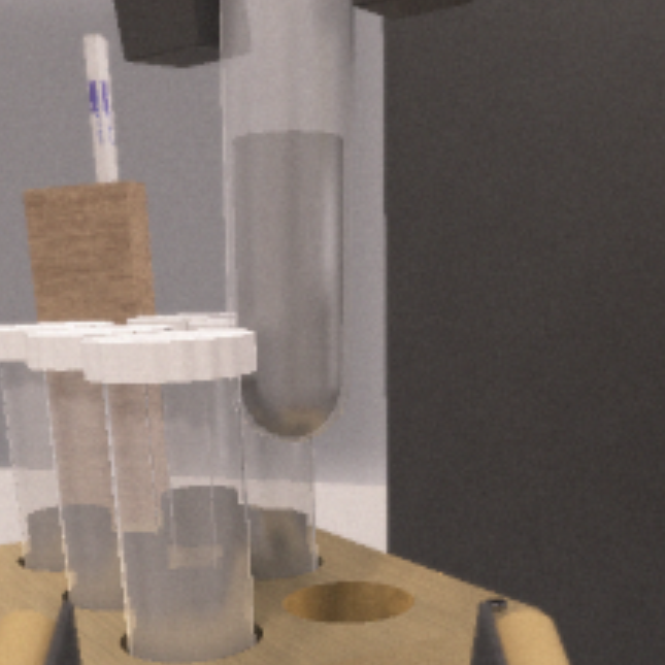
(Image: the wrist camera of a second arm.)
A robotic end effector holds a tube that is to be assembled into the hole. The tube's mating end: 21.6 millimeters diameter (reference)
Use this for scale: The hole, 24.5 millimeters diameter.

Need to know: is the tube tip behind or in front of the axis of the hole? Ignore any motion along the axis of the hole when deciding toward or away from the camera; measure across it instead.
Behind

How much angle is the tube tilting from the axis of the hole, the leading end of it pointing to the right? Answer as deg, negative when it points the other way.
-2

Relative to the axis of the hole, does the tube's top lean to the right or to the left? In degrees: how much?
2° right

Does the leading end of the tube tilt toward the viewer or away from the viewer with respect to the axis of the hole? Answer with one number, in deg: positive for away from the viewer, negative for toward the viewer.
-2
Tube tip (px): [291, 441]
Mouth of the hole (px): [348, 601]
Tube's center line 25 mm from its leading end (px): [289, 295]
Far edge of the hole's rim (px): [346, 581]
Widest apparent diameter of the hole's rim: 132 px
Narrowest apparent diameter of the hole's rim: 42 px
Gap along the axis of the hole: 30 mm
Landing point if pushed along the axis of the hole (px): [297, 597]
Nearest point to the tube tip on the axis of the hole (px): [344, 442]
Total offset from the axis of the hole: 10 mm
